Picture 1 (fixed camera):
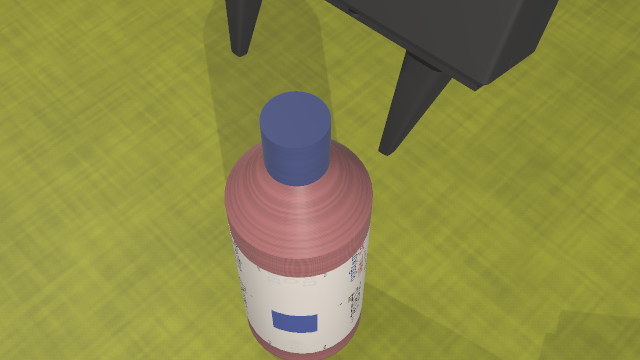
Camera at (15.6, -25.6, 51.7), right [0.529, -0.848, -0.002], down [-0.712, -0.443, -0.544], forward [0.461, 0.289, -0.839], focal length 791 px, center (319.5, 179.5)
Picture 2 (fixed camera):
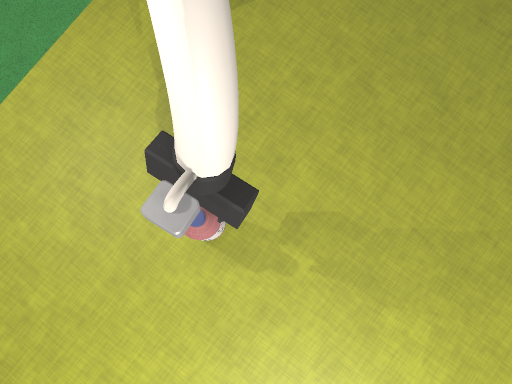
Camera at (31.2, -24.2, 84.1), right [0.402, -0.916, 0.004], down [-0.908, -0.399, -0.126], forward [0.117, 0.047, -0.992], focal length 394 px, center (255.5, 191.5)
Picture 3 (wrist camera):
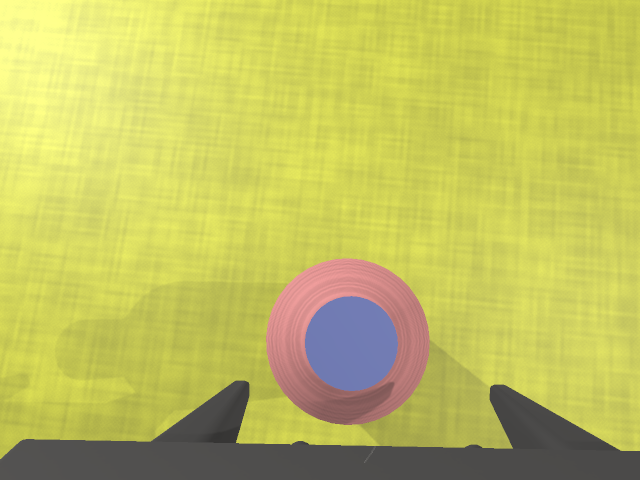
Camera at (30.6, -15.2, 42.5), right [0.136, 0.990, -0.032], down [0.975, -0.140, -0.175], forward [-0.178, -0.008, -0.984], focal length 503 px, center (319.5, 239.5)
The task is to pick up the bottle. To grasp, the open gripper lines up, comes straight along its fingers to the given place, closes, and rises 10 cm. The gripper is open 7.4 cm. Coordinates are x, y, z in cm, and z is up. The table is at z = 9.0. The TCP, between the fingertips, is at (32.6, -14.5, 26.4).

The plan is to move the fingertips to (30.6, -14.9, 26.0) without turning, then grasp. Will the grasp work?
Yes.

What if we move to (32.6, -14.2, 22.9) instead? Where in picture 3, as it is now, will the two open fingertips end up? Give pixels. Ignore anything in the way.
(272, 377) and (469, 380)

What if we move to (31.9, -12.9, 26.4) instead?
(296, 359) and (535, 362)
